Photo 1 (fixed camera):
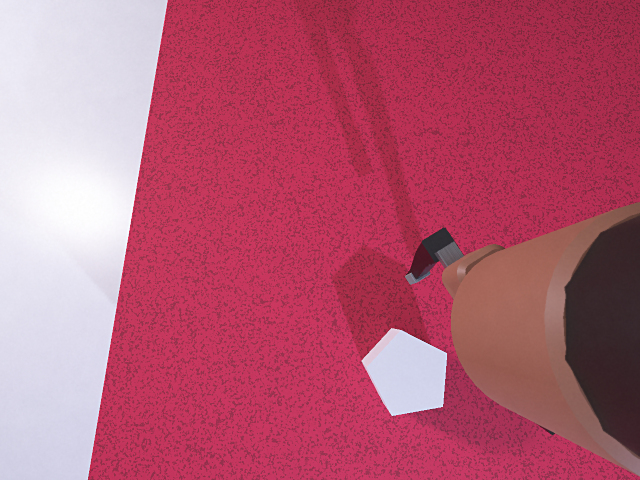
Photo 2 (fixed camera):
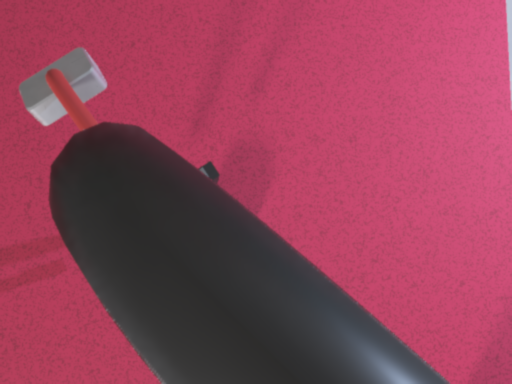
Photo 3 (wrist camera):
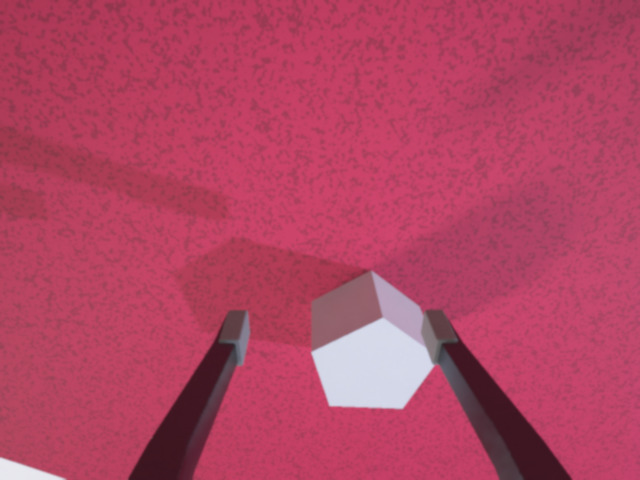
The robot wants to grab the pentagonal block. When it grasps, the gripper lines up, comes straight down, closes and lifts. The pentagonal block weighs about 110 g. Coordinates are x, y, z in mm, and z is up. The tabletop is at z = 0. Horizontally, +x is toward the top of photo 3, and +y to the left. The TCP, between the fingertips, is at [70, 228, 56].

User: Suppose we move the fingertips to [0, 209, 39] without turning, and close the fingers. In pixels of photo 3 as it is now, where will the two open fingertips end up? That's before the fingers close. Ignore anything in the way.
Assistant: [297, 399] and [431, 398]

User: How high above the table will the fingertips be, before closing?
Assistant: 39 mm

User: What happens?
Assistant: It's held firmly, and lifts cleanly.
